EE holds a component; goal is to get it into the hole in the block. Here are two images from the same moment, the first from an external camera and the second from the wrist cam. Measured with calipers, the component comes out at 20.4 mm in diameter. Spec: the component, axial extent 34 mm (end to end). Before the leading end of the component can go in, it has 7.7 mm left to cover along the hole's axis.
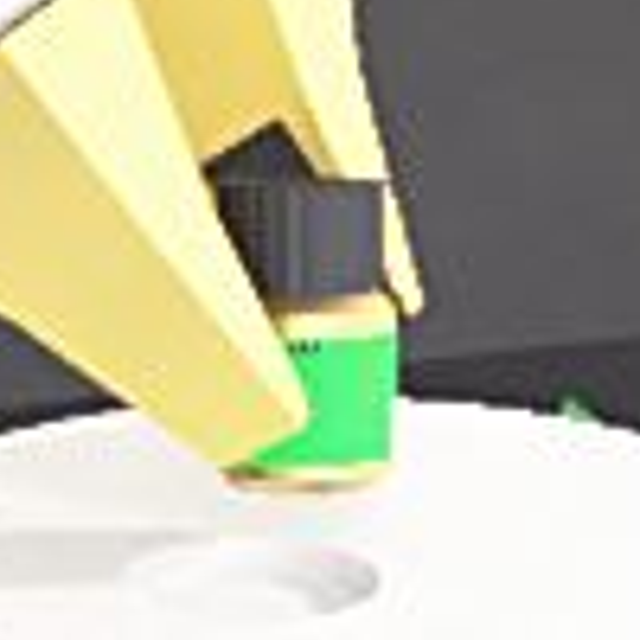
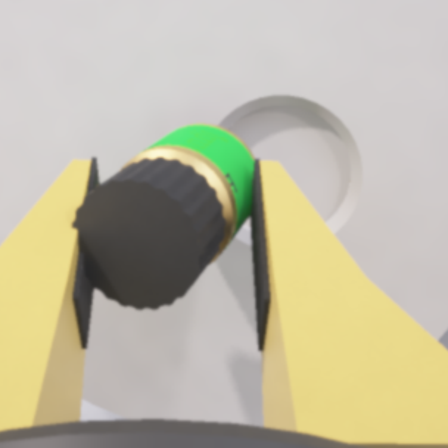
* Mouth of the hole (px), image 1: (251, 579)
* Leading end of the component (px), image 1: (305, 485)
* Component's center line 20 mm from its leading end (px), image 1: (302, 308)
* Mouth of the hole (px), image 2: (280, 175)
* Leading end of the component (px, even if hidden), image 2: (207, 176)
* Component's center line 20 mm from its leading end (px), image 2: (169, 212)
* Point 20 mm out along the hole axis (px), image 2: (271, 200)
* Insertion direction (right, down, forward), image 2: [0.20, -0.22, 0.95]
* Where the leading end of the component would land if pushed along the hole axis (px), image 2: (214, 168)
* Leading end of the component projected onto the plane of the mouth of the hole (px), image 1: (305, 549)
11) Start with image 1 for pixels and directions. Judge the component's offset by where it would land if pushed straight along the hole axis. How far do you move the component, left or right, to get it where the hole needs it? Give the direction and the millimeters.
6 mm left
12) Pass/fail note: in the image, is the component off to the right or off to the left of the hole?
Off to the right
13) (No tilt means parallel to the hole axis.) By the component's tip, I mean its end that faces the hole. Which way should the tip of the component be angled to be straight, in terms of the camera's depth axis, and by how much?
Away from the camera, 9°
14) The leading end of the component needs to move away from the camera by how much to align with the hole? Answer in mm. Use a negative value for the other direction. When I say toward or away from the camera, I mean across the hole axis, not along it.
-11
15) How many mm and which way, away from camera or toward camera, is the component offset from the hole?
11 mm away from the camera.
